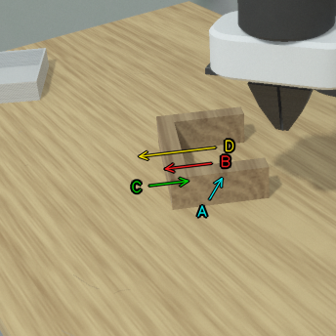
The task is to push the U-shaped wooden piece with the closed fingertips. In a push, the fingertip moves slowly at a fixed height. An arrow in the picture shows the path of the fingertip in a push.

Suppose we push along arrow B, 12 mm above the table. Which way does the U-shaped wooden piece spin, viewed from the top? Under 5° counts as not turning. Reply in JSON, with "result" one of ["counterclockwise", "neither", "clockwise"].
{"result": "clockwise"}
